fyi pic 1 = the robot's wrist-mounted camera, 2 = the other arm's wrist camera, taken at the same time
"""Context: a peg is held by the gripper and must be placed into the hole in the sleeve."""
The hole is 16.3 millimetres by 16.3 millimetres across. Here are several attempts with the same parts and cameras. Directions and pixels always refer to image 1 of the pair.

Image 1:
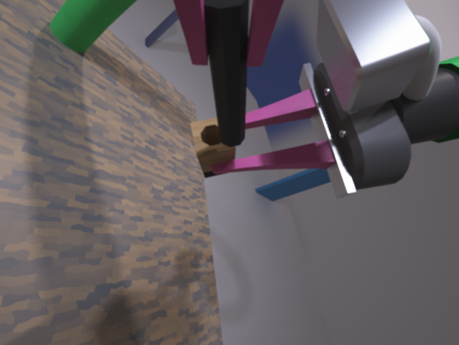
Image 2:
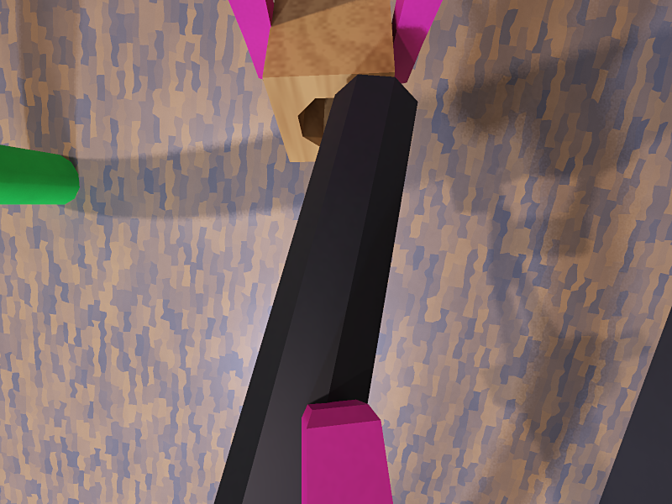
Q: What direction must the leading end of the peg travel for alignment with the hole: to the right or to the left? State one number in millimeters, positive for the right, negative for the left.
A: -13.3
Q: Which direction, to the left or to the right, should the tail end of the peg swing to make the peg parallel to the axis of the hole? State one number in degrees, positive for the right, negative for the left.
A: 2
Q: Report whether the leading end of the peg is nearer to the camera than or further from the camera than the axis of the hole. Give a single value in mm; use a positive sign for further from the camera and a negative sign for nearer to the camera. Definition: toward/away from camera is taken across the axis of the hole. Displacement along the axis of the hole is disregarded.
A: -7.5
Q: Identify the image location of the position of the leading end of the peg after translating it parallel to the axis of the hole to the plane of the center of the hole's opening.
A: [231, 143]
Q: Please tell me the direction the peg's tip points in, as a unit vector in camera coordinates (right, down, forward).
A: [0.05, 0.51, 0.86]

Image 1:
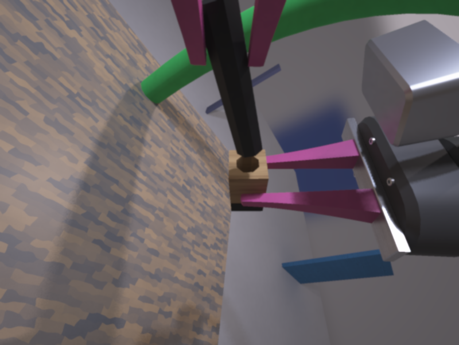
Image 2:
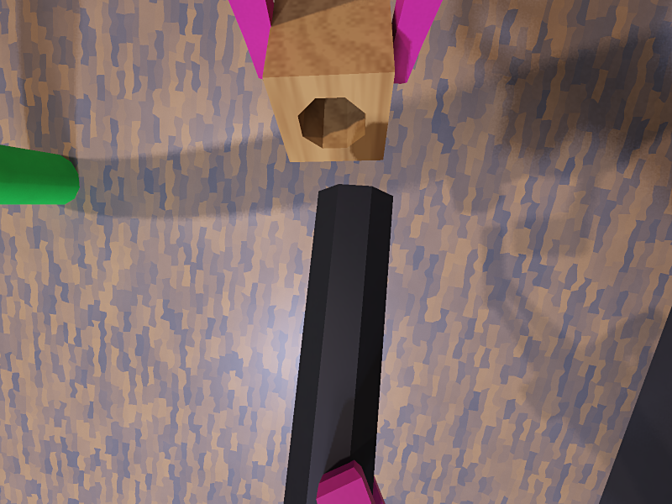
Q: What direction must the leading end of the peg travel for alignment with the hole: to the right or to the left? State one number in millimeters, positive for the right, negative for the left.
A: -0.7
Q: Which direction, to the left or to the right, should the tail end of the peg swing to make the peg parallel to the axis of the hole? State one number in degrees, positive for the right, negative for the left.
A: 12
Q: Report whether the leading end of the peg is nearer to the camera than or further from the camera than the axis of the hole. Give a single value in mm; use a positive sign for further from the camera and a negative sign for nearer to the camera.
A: -5.7
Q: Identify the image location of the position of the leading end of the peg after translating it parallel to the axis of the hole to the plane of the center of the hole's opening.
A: [248, 169]
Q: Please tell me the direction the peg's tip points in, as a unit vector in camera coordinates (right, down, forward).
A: [0.24, 0.66, 0.71]

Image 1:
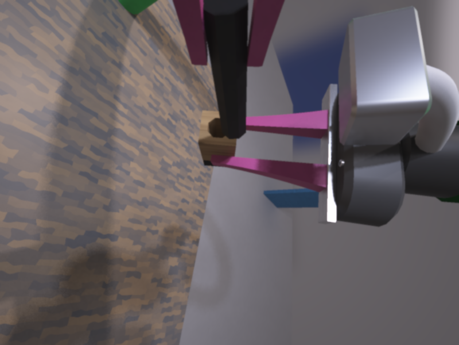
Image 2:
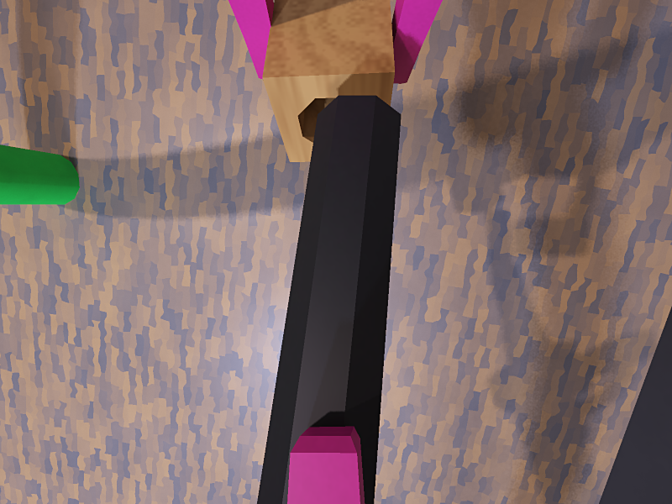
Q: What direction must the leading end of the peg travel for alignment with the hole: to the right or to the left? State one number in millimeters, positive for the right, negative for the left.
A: -10.8
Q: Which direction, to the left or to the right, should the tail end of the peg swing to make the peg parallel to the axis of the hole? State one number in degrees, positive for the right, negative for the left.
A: 5
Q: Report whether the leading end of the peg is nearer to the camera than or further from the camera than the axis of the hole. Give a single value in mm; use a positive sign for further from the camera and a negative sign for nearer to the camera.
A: -7.1
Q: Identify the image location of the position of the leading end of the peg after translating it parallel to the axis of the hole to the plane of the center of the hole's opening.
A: [233, 136]
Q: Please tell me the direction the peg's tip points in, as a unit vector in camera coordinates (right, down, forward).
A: [0.06, 0.40, 0.92]

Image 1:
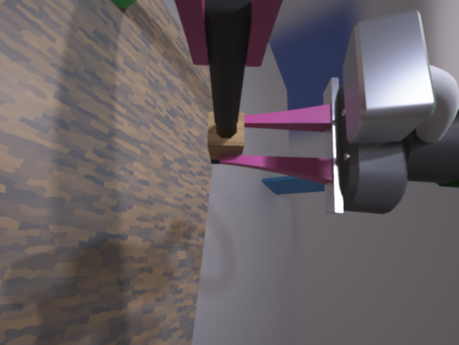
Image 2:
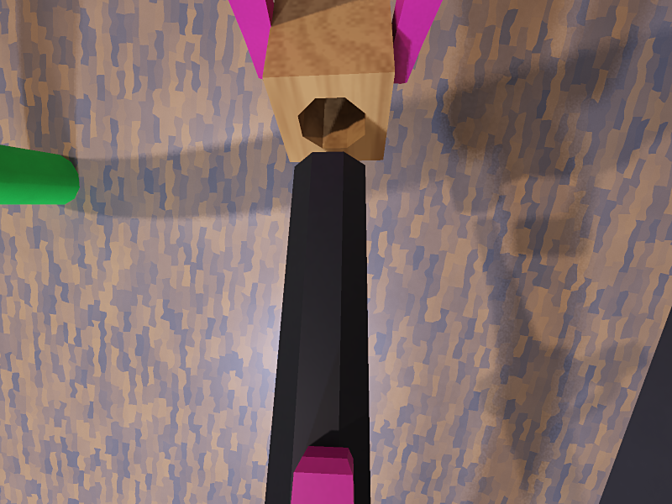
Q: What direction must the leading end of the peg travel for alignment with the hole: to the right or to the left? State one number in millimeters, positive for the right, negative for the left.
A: 0.0
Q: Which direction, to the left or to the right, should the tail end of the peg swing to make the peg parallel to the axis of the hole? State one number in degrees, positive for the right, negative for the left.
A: 0
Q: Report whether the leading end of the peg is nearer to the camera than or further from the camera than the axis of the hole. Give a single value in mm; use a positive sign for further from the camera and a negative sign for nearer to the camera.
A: 0.0
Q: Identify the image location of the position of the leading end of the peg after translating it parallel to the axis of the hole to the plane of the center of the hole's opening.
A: [226, 128]
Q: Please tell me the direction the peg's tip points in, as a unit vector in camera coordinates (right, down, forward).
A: [-0.02, 0.25, 0.97]

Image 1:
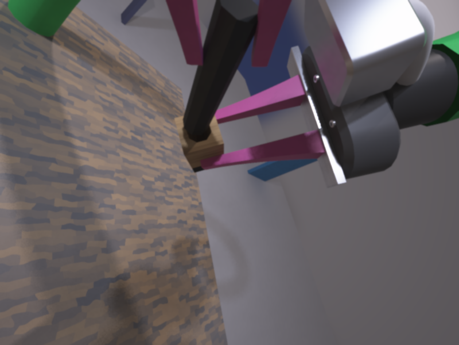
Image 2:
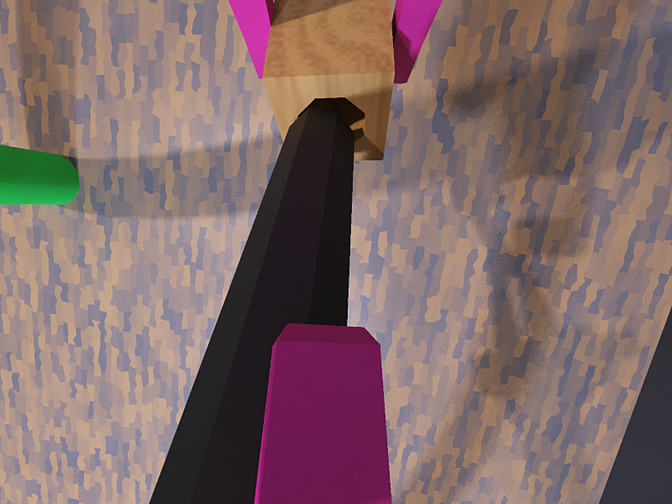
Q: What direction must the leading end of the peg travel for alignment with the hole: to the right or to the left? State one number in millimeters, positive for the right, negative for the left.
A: 1.1
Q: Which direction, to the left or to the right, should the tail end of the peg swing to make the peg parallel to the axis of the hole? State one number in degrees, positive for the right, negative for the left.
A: -21
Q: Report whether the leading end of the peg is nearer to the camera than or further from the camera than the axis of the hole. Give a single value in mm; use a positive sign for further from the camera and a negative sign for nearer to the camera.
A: 2.7
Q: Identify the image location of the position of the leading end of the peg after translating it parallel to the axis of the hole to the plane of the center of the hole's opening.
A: [196, 127]
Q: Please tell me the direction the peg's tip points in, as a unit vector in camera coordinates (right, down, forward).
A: [-0.36, 0.35, 0.86]
